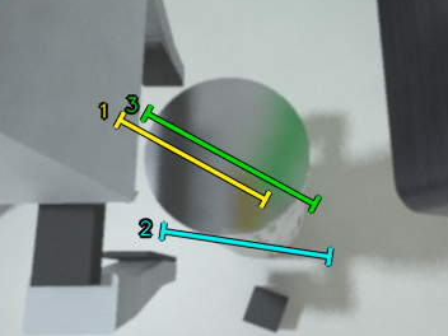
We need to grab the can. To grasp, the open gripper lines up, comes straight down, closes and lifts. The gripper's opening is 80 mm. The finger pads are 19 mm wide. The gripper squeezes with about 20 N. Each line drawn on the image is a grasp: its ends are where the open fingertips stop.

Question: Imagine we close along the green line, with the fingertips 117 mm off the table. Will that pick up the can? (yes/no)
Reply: yes
